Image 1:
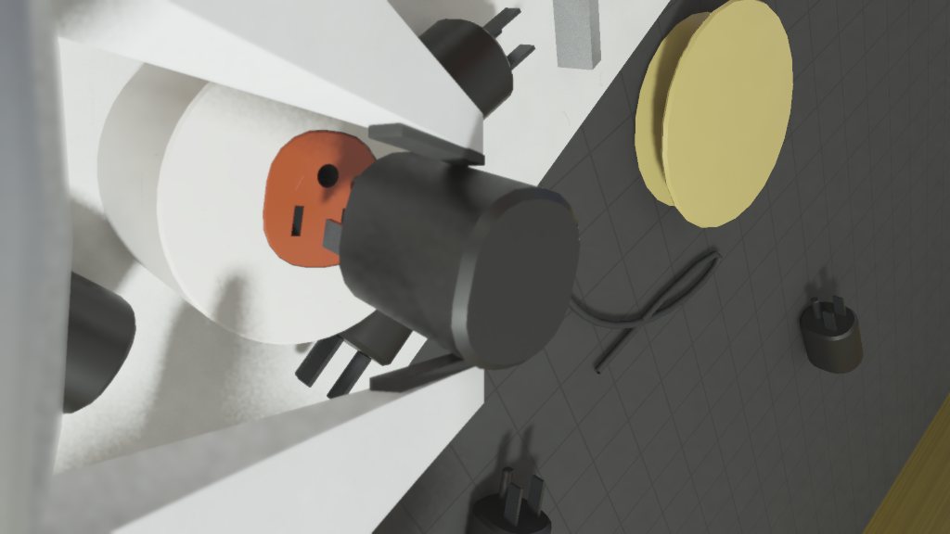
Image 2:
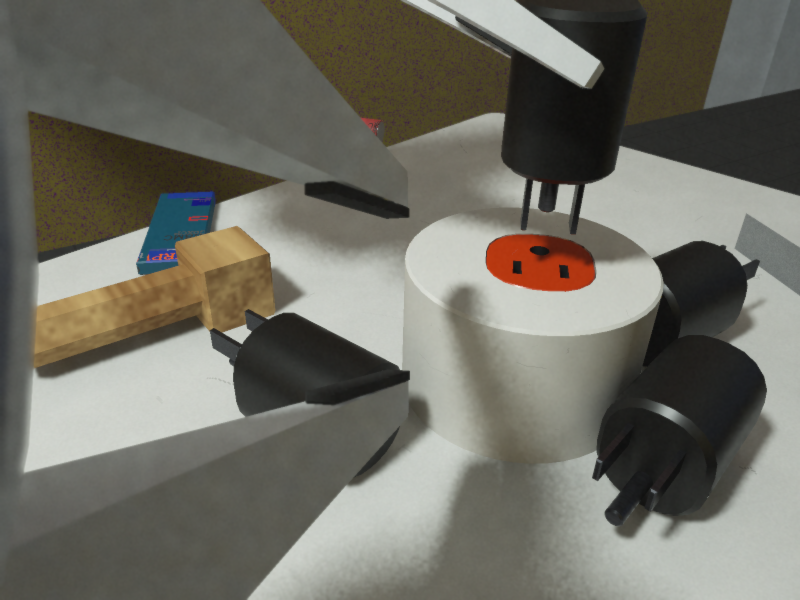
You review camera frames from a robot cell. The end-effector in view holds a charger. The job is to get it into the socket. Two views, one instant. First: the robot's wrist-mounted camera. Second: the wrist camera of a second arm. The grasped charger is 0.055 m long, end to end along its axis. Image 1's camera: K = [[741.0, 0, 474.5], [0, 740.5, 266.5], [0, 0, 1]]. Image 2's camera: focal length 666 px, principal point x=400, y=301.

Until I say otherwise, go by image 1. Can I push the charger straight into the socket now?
Yes. It's lined up and straight, so push it straight in.
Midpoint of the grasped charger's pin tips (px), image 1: x=354, y=210
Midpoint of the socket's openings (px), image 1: x=324, y=200
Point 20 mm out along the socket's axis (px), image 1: x=371, y=218
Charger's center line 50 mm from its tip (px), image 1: x=506, y=275
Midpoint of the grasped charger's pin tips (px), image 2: x=546, y=218
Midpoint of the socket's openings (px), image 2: x=540, y=260
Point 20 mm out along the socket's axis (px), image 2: x=550, y=194
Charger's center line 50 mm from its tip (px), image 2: x=577, y=22
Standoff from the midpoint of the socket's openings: 13 mm
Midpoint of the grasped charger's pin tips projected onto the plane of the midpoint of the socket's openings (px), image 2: x=540, y=260
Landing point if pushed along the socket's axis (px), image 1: x=325, y=199
